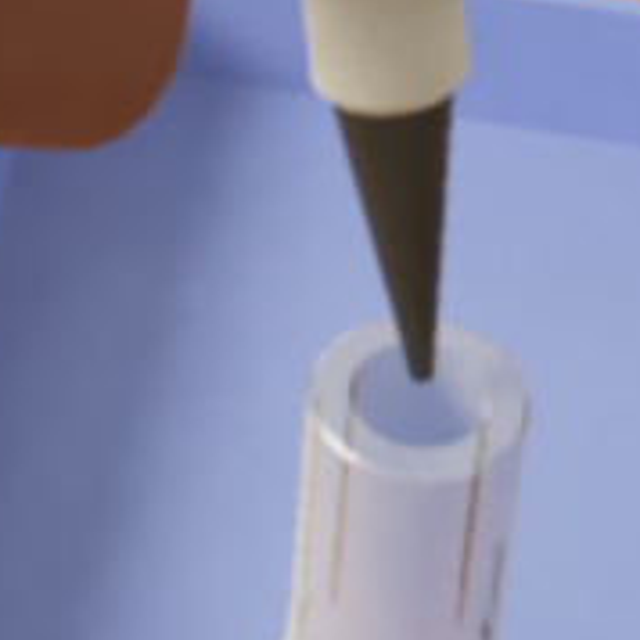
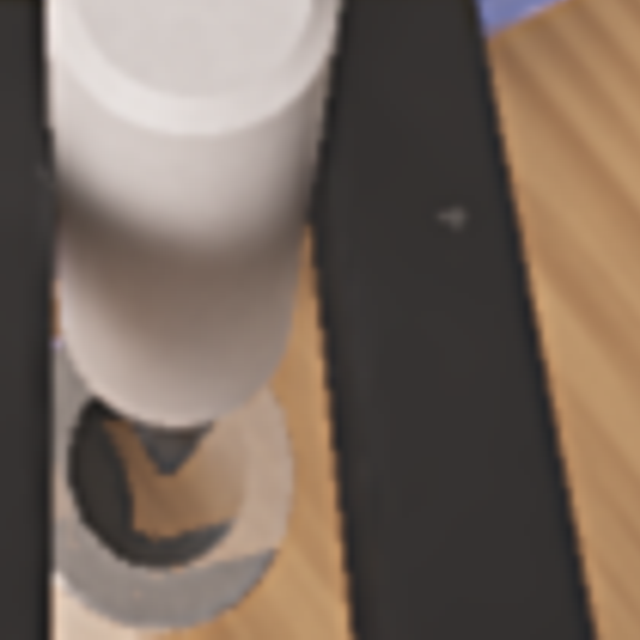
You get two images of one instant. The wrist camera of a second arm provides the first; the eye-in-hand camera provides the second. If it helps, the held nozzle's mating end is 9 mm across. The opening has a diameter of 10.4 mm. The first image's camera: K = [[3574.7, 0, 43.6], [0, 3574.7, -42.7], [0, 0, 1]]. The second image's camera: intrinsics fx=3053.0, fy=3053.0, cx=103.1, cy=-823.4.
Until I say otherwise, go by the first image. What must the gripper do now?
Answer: Tilt the held nozzle's rear end 11 deg right and 17 deg towards the camera, pivoting on its tip. Then guide it straight in.
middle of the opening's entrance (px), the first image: (419, 394)
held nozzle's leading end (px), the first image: (422, 376)
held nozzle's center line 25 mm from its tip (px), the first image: (389, 69)
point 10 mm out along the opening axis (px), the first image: (429, 301)
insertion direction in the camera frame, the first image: [0.00, 0.75, 0.66]
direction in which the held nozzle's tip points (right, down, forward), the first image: [0.13, 0.91, 0.39]
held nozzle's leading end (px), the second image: (168, 459)
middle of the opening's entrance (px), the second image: (158, 466)
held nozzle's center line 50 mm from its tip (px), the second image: (187, 98)
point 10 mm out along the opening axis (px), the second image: (218, 446)
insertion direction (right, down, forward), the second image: [-0.30, 0.46, 0.84]
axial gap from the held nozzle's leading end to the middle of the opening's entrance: 1.8 mm
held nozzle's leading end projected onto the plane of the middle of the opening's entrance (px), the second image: (158, 462)
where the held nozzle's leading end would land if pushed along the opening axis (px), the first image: (420, 393)

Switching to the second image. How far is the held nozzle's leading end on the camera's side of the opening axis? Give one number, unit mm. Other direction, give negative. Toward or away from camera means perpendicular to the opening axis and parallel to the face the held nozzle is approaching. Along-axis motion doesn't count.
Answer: -0.1

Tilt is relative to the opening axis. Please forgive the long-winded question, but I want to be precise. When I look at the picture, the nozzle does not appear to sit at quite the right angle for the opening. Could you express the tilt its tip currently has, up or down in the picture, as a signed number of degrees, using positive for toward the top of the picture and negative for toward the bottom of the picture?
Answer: -15°
